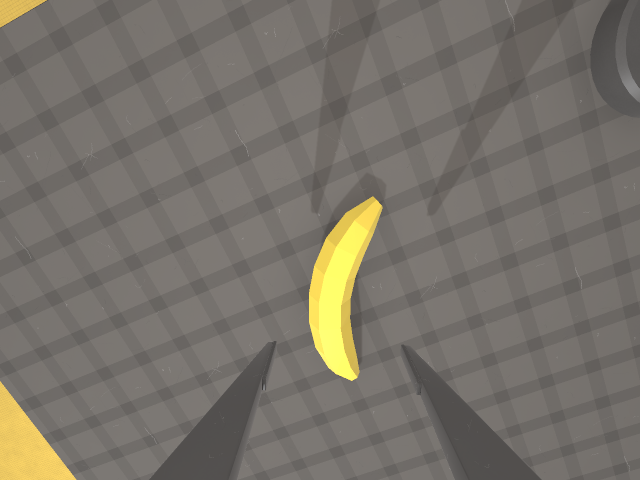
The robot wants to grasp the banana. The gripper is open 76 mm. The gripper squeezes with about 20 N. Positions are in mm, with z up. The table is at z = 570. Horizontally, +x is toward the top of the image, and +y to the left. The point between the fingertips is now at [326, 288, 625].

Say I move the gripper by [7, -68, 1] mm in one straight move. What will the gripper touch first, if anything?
Nothing

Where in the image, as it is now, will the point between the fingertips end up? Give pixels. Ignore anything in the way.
[451, 340]
